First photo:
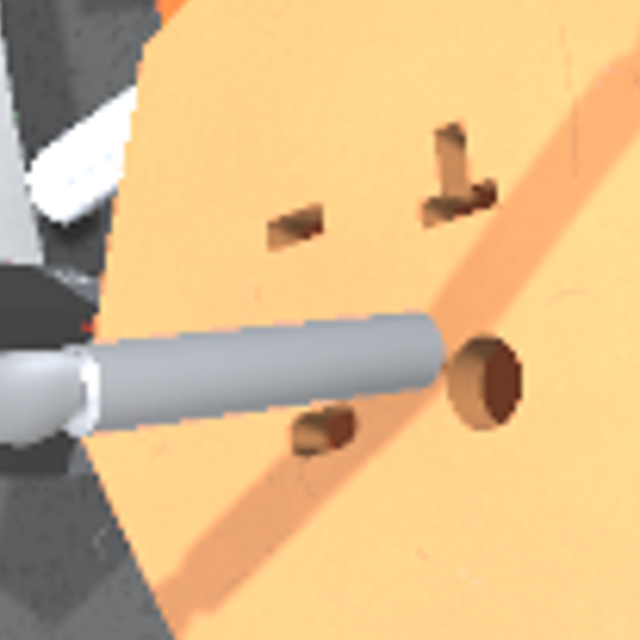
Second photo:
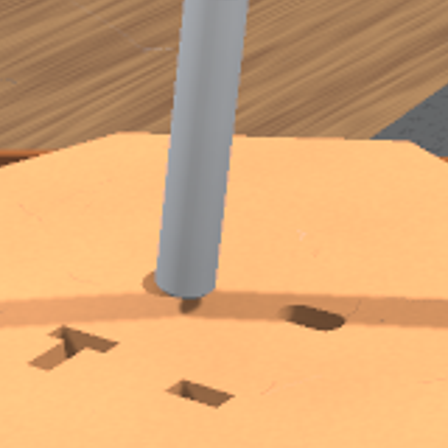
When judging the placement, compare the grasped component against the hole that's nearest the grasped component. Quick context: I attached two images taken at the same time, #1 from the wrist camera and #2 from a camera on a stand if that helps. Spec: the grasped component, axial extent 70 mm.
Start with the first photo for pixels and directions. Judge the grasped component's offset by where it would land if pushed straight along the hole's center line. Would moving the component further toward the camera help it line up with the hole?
Yes

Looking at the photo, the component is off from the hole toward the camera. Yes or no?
No

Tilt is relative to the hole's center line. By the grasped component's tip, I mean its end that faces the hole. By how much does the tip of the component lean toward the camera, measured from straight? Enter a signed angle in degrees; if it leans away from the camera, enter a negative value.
9.2°

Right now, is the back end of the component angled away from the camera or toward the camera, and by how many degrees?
Away from the camera, 9.2 degrees

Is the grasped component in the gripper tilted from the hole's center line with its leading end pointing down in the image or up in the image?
Up

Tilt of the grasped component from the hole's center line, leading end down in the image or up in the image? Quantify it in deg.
Up, 7.3°

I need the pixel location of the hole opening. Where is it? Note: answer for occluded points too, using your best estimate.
(484, 383)

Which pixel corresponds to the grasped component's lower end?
(422, 349)

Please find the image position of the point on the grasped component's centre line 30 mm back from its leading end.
(86, 389)

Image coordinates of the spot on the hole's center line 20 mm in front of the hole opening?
(308, 374)

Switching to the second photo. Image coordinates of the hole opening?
(178, 280)

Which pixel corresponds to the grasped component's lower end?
(184, 287)

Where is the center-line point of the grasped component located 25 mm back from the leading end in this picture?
(211, 42)

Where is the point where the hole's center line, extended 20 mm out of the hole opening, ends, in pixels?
(156, 85)

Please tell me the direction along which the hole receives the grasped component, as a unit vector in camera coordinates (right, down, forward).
[0.09, 0.95, 0.30]

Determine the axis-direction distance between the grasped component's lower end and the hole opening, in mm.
1.7 mm

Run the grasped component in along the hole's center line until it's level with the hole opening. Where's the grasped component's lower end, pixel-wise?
(186, 303)

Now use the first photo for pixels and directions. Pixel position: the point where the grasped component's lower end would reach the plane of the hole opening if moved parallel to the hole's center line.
(436, 350)
